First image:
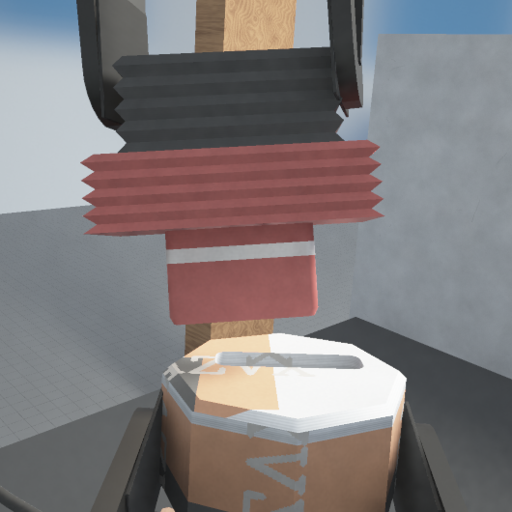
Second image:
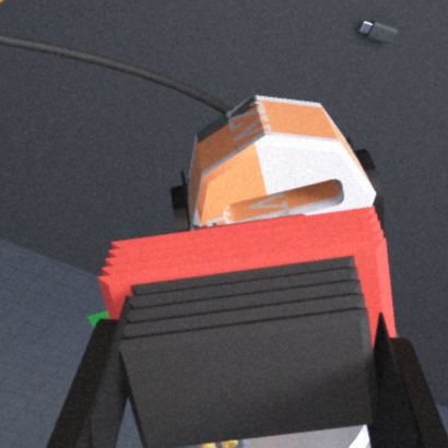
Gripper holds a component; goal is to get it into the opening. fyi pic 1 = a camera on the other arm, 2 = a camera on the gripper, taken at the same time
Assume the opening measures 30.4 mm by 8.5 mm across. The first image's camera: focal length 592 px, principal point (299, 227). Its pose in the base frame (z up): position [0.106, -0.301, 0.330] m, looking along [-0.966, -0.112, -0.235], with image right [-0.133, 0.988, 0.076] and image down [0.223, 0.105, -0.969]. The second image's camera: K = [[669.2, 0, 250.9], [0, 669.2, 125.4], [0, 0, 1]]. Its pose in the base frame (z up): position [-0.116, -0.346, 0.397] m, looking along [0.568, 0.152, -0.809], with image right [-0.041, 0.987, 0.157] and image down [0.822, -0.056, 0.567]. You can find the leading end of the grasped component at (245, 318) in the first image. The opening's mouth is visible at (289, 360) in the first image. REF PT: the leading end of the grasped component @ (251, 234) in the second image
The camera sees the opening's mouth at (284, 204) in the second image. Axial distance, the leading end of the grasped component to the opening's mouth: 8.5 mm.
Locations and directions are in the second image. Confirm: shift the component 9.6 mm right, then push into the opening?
Not yet. Tilt the component's tail end 6° right and 9° farther from the camera, pivoting on its tip. Turn it 3° counterclockwise, as seen from its tail end. Then make that move, and slide it straight in.

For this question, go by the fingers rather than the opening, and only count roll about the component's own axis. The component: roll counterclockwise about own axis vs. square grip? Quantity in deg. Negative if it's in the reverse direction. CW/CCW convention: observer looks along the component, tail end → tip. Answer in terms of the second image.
13
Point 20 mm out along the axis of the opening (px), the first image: (296, 264)
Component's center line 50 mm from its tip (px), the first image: (230, 74)
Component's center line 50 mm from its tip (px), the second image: (249, 383)
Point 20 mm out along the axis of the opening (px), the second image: (300, 256)
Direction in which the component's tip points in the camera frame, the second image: [0.01, -0.35, 0.94]
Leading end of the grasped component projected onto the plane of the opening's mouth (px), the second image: (247, 213)
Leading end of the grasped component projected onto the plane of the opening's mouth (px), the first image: (243, 358)

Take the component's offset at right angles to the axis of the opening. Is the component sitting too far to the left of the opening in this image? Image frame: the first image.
Yes
